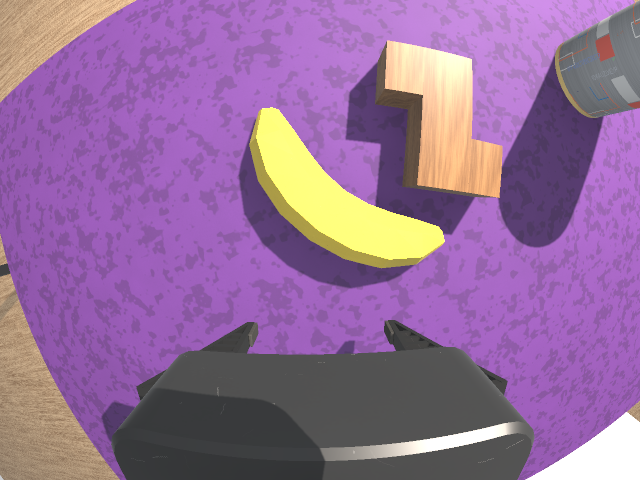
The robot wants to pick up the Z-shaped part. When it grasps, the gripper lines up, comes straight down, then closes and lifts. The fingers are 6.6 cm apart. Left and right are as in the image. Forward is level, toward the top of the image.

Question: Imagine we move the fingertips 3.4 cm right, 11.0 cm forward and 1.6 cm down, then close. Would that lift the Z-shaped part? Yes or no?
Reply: No

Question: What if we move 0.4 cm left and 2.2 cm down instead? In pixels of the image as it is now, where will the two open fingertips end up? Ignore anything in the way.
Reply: [258, 312] and [370, 311]
